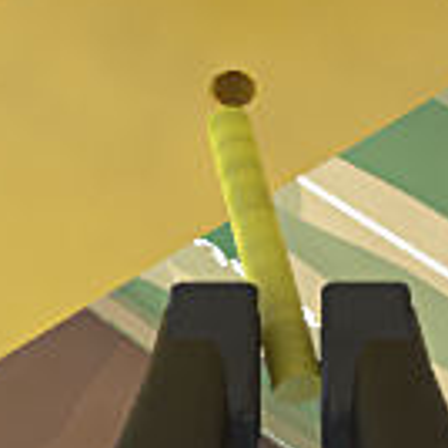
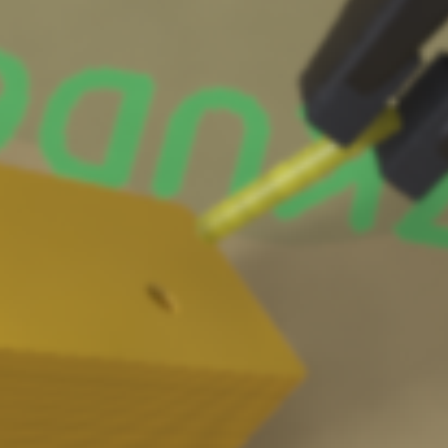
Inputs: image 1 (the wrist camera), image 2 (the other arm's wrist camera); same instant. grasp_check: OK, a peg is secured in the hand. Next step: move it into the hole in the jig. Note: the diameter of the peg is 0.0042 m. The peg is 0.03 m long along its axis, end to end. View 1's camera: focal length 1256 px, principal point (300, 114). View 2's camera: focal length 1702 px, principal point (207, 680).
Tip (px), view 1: (228, 122)
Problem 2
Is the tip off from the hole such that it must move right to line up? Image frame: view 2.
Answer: Yes
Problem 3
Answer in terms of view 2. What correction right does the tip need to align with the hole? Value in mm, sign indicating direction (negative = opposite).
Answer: 1.2
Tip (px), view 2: (204, 232)
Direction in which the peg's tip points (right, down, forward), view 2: [-0.77, 0.35, 0.54]
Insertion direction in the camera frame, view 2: [-0.61, 0.59, 0.53]
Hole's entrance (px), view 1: (234, 91)
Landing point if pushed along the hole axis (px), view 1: (232, 67)
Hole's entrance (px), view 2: (161, 297)
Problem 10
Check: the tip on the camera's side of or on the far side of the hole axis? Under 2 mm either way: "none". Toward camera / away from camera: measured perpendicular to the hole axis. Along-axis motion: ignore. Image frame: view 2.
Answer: Far side
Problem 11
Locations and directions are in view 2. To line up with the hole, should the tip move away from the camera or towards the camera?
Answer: Towards
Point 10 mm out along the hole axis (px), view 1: (230, 147)
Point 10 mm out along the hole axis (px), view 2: (206, 244)
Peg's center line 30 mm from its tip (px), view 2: (388, 115)
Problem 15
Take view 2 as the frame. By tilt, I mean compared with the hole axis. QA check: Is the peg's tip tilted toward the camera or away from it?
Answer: The tip is tilted 6° away from the camera.
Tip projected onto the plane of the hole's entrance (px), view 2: (160, 285)
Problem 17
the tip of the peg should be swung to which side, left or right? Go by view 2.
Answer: right
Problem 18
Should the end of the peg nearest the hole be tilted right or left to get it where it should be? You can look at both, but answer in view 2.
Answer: right
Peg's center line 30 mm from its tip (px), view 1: (298, 385)
